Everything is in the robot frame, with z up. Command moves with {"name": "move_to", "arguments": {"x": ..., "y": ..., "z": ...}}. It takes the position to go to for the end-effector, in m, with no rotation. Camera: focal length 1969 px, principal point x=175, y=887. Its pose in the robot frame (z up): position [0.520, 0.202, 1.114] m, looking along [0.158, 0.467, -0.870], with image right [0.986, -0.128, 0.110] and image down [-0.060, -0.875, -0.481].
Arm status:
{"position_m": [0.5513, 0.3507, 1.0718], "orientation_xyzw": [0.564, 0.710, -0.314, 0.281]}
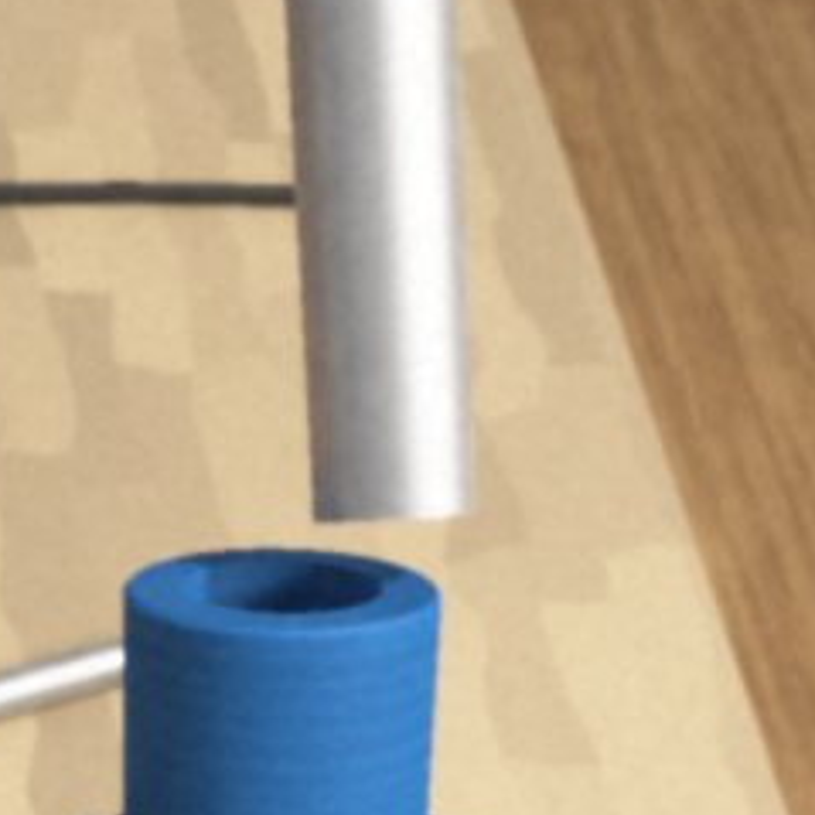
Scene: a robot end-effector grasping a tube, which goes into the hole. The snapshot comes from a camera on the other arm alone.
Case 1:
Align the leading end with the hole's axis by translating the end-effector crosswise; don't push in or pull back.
{"name": "move_to", "arguments": {"x": 0.5442, "y": 0.3522, "z": 1.0707}}

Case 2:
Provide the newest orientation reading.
[0.564, 0.710, -0.314, 0.281]

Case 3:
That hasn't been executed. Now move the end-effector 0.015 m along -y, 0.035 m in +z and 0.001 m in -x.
{"name": "move_to", "arguments": {"x": 0.5503, "y": 0.3357, "z": 1.1068}}
